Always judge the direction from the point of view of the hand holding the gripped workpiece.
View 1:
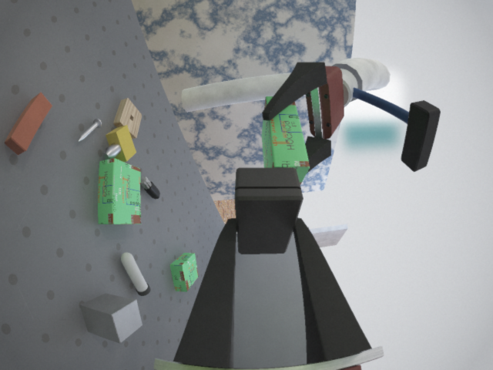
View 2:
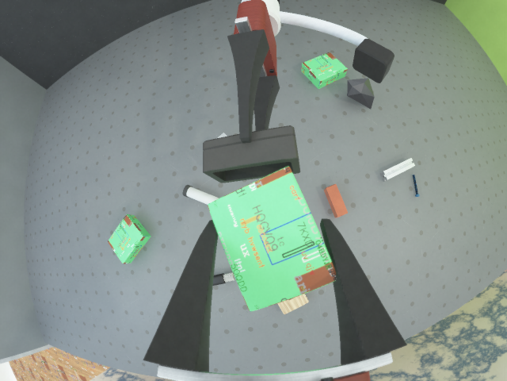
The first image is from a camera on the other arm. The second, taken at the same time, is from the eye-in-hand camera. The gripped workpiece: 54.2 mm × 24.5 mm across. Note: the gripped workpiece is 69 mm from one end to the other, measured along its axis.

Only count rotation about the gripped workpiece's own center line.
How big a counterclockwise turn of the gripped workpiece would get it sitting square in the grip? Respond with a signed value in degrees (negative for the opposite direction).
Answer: -16
